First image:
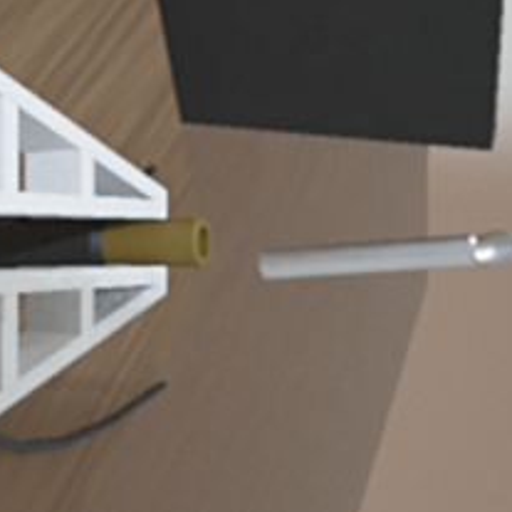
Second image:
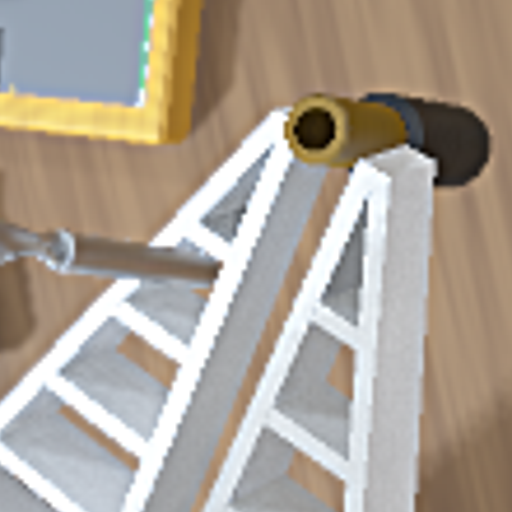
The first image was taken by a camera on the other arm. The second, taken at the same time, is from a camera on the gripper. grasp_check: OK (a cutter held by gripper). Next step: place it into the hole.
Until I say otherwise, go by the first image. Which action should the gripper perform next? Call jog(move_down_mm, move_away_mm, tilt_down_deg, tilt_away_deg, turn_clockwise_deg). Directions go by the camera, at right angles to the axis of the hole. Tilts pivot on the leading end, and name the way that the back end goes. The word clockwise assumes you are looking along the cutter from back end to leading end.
jog(-3.3, 17.0, 5, -2, 0)
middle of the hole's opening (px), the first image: (203, 242)
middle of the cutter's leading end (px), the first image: (261, 264)
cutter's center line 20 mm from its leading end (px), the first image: (411, 253)
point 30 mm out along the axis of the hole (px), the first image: (394, 242)
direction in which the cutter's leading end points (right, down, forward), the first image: [-0.92, 0.08, 0.38]
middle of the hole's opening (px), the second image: (315, 129)
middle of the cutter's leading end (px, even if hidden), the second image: (205, 271)
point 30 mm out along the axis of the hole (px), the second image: (185, 112)
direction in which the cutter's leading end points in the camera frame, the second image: [0.67, 0.09, 0.73]
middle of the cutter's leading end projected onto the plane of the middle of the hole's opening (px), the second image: (266, 270)
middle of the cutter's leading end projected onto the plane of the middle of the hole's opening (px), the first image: (162, 263)
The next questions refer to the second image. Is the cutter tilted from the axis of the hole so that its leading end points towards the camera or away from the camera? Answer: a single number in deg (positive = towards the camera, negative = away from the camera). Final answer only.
3.0
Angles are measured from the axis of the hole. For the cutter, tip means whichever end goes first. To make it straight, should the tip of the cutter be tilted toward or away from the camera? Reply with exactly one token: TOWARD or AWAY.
AWAY
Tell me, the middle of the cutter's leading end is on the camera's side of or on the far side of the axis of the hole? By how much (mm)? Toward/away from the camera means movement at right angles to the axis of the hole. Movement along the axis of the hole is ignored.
4.9 mm to the far side
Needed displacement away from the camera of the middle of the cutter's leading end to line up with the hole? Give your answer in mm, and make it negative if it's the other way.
-4.9
